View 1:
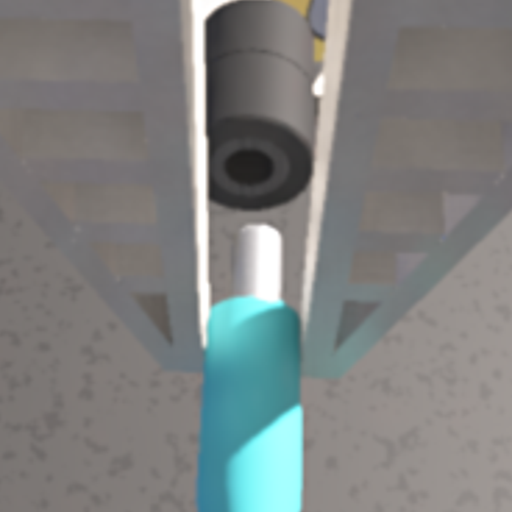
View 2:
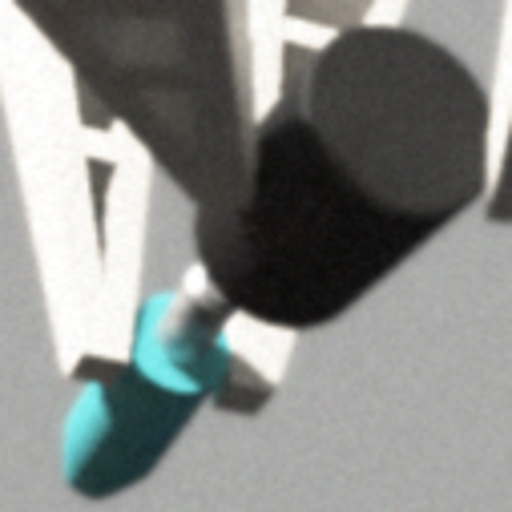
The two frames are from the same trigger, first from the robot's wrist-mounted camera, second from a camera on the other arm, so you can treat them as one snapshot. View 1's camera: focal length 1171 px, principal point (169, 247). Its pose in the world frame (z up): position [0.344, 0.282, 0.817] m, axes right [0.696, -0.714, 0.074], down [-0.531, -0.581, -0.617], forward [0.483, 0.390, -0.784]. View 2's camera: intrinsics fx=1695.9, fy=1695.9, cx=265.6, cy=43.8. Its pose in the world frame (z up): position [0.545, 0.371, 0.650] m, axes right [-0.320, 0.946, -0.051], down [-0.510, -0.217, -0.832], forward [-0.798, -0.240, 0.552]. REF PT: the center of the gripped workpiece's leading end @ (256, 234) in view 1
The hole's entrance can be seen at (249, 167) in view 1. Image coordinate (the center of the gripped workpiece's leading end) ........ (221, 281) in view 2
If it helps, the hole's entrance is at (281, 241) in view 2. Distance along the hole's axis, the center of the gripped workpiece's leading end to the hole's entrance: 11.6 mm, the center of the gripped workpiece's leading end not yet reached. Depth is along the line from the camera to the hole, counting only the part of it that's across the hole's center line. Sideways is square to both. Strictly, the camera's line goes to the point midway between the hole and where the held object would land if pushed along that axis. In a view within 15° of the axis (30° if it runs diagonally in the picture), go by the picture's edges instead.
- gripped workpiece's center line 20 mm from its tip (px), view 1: (251, 397)
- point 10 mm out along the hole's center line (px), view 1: (246, 227)
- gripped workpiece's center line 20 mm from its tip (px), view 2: (149, 387)
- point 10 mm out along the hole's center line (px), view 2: (239, 284)
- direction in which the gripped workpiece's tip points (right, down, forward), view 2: [0.37, -0.61, -0.70]
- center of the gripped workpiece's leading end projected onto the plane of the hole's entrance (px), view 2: (268, 232)
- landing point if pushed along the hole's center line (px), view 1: (259, 163)
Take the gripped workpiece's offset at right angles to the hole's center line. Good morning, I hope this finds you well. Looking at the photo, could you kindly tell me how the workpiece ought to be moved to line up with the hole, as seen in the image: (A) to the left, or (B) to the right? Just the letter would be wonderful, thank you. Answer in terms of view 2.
B
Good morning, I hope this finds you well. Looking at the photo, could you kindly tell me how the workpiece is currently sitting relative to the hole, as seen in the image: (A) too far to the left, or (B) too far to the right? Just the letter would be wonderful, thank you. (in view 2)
A
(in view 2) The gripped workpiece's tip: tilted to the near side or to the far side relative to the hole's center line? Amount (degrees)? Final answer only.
8° to the far side
